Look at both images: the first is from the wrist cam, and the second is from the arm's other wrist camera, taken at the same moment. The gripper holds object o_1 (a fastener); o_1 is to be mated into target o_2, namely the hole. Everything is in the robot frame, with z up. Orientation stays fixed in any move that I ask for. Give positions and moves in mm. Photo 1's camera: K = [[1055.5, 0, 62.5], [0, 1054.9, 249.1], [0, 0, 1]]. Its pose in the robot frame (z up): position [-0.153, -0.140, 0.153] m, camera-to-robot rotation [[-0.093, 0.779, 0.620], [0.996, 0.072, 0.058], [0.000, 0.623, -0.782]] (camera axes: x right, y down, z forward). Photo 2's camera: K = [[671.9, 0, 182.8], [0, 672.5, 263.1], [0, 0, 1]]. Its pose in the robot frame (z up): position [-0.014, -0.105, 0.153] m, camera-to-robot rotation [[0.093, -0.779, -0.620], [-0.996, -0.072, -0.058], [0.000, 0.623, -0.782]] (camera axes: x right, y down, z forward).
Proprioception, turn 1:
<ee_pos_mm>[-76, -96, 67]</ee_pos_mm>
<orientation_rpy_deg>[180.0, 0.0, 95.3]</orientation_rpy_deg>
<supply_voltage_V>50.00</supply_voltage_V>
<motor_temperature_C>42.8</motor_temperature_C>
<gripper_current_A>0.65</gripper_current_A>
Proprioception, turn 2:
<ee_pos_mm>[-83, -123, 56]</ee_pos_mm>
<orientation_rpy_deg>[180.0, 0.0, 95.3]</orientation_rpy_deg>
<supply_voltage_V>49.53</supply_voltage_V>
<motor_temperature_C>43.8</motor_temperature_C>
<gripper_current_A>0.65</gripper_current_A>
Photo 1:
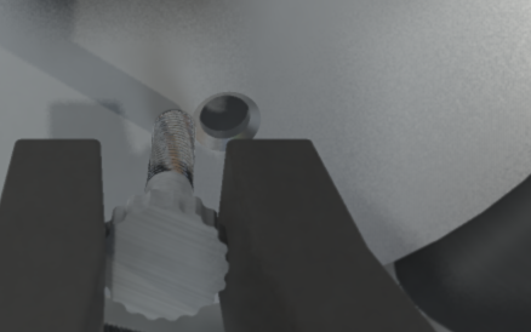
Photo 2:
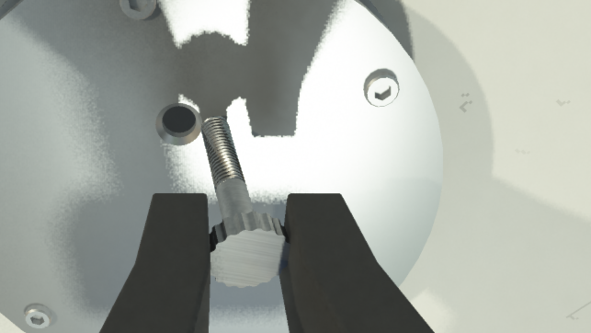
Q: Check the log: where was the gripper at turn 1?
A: [-76, -96, 67]

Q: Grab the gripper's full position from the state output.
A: [-83, -123, 56]
